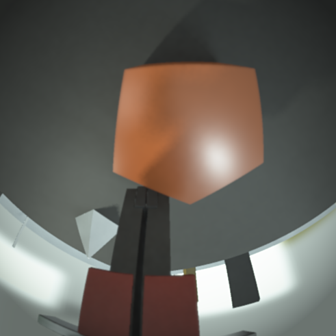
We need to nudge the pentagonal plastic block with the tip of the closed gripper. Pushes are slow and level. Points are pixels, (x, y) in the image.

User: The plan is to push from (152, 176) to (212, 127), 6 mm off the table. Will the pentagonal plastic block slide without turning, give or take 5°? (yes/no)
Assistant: no
